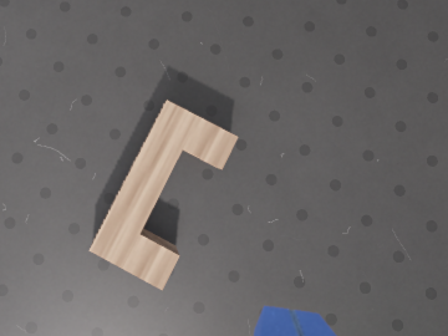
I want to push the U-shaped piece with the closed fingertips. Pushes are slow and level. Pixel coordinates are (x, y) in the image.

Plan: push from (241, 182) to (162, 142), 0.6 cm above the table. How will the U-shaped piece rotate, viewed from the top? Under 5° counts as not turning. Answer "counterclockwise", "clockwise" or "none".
counterclockwise
